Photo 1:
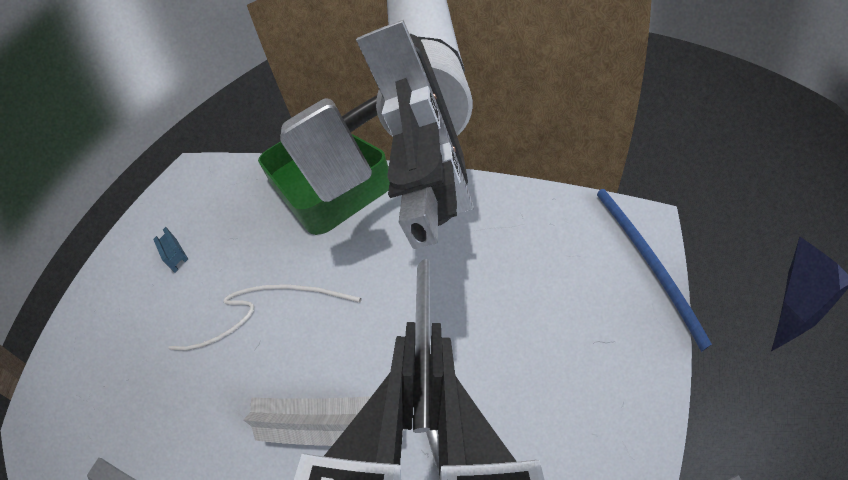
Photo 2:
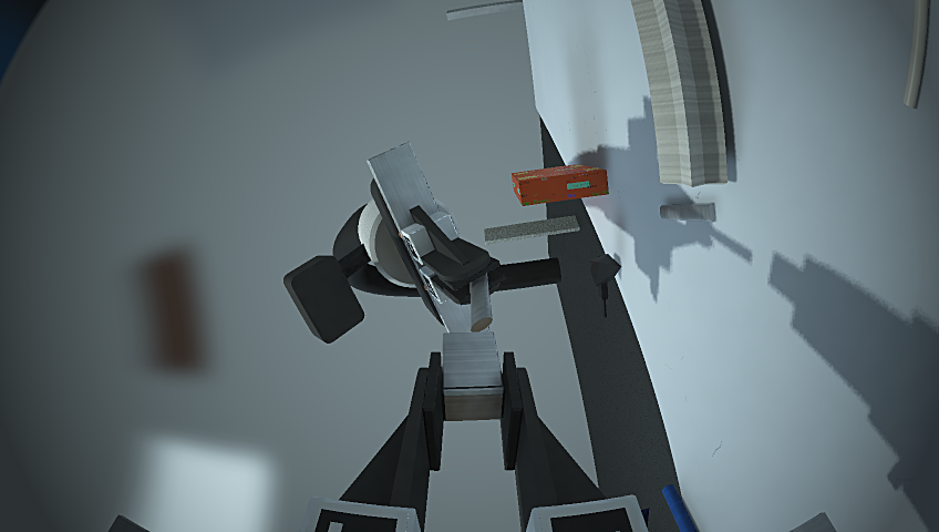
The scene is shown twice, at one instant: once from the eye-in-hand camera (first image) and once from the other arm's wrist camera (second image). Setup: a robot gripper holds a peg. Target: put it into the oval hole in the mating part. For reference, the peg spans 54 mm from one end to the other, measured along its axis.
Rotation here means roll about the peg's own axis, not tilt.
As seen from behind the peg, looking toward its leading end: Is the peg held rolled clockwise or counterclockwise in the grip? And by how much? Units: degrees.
clockwise, 16 deg
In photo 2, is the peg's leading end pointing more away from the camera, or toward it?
toward
